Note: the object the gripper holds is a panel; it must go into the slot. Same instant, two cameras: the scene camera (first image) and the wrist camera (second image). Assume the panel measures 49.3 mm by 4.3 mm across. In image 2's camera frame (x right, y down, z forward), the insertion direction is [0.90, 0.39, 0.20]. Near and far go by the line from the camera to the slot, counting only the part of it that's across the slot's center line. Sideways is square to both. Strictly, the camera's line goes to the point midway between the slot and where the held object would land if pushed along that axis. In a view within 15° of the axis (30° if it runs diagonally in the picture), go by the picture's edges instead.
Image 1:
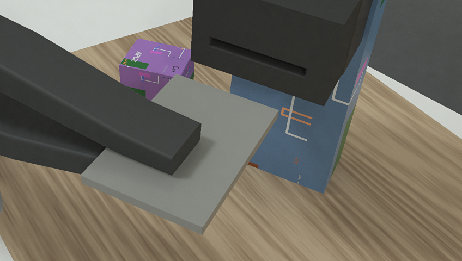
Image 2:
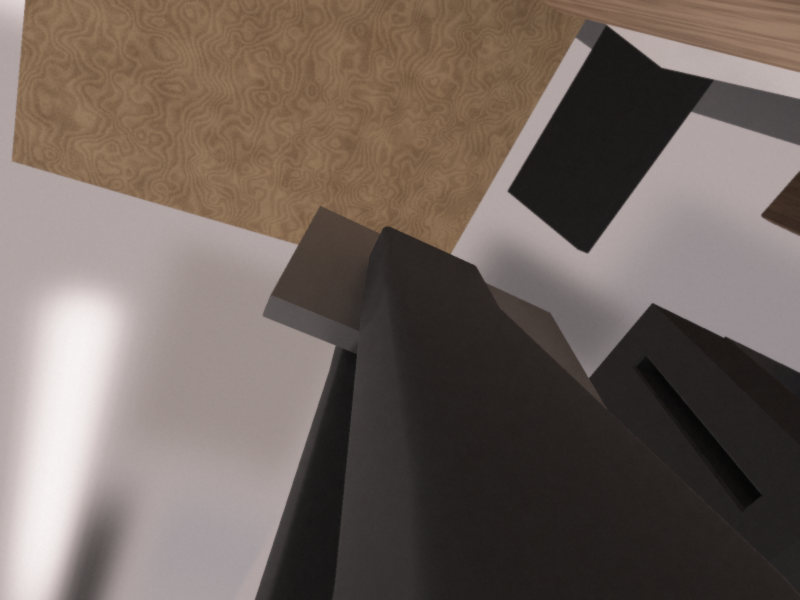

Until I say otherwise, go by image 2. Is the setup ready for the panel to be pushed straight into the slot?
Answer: Yes. It's lined up and straight, so push it straight in.
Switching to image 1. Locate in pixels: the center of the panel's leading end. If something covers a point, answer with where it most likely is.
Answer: (225, 95)
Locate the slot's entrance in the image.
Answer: (256, 57)
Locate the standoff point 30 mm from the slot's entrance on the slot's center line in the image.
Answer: (229, 90)
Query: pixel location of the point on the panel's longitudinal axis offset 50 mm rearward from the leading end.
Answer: (169, 167)
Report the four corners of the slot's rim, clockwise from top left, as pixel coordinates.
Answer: (210, 37), (306, 69), (304, 77), (209, 45)
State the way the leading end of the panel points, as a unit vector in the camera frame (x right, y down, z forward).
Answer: [0.42, -0.58, 0.69]
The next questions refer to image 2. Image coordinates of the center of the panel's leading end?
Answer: (575, 370)
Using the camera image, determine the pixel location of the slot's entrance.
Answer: (684, 417)
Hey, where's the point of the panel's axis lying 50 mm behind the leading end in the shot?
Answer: (387, 288)
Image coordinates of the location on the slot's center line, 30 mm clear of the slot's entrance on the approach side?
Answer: (588, 376)
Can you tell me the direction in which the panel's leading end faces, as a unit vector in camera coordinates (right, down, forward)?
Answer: [0.90, 0.39, 0.21]
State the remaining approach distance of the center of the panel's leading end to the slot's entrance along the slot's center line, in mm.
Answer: 33.9 mm
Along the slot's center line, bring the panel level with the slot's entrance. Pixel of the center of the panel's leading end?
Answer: (684, 417)
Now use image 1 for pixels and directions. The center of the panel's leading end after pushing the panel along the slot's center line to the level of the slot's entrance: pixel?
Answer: (256, 57)
